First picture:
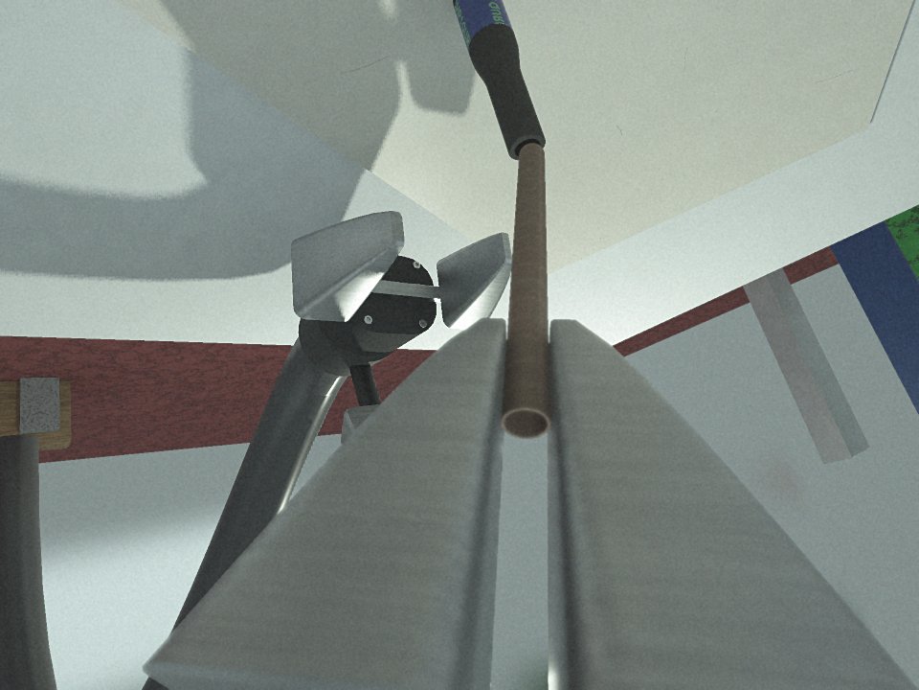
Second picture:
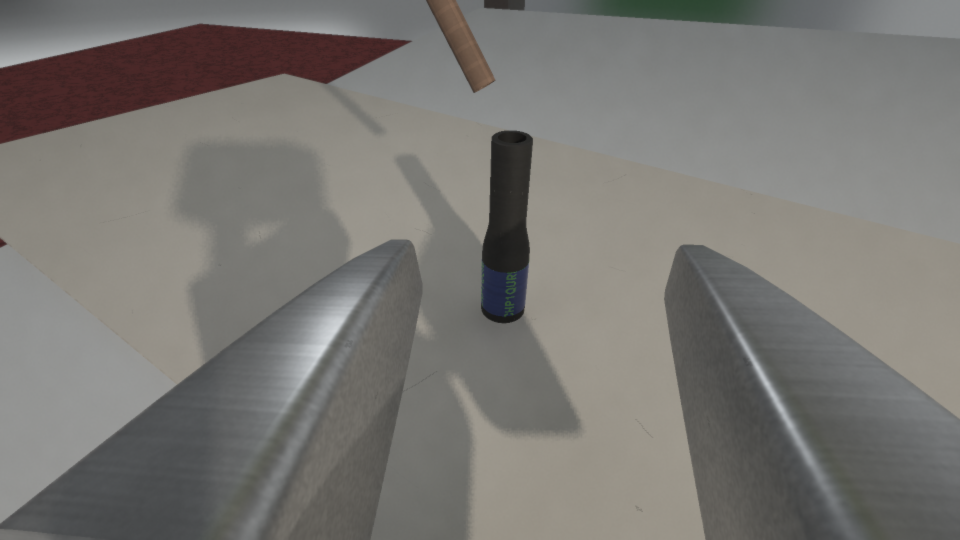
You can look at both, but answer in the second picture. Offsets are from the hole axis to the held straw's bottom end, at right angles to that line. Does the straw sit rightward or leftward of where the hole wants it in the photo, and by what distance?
Leftward, 9.7 mm
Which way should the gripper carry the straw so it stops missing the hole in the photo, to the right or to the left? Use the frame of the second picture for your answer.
It should carry it to the right.
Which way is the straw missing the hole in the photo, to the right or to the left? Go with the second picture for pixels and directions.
It's missing it to the left.
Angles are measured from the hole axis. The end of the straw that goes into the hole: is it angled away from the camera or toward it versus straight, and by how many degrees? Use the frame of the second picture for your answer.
Toward the camera, 18.6°
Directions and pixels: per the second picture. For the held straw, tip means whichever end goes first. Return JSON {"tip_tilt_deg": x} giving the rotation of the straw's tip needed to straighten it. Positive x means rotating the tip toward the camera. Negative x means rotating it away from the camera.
{"tip_tilt_deg": -18.6}
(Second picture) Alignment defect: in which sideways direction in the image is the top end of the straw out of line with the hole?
Left
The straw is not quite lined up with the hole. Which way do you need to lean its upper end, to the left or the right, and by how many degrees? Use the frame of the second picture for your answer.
To the right, 30.1°
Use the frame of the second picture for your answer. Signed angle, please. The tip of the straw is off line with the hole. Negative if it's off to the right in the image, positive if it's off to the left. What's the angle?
-30.1°
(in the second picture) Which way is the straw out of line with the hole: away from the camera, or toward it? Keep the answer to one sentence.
It is out of line away from the camera.
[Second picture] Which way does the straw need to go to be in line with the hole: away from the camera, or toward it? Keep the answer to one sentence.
It needs to go toward the camera.
